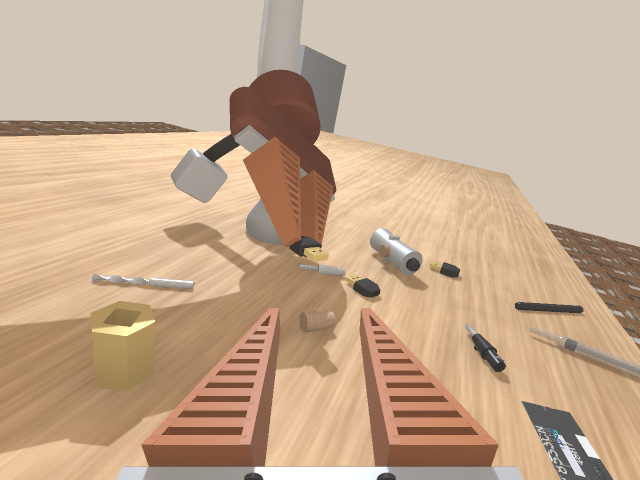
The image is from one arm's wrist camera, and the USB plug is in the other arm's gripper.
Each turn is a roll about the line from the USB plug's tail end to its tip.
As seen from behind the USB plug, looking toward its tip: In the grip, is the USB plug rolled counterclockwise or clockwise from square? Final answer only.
Clockwise
